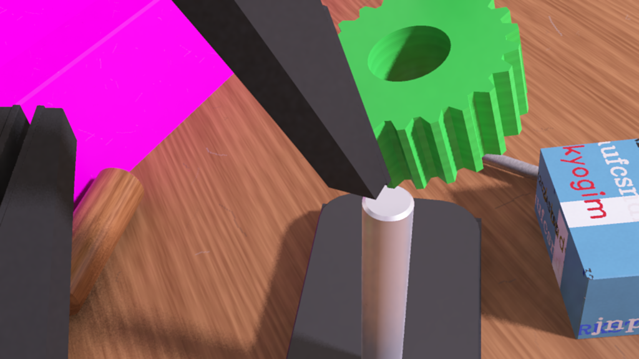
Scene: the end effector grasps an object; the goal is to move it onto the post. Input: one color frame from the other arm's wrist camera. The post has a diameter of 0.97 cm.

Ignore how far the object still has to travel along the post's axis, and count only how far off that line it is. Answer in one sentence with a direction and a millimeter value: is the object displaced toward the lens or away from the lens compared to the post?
It is displaced 2.6 mm toward the lens.
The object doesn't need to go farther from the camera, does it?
Yes, it does.
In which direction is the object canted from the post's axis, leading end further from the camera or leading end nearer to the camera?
Further
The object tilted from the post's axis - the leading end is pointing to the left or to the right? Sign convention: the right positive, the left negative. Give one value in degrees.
15
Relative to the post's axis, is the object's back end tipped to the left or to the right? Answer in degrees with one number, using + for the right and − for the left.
-15
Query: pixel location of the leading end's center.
(425, 112)
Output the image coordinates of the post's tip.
(388, 200)
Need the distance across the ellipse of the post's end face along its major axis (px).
45
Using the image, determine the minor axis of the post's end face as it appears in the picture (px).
32
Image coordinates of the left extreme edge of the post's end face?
(365, 198)
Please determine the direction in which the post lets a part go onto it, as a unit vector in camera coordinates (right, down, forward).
[0.04, 0.72, 0.69]
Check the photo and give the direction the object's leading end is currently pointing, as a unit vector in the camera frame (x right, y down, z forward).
[0.31, 0.64, 0.70]
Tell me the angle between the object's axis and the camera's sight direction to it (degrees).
47
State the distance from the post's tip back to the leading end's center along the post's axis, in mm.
23.0
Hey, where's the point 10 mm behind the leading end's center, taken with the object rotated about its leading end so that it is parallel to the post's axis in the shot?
(430, 60)
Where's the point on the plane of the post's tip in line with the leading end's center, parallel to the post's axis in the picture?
(417, 211)
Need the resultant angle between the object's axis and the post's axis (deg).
16
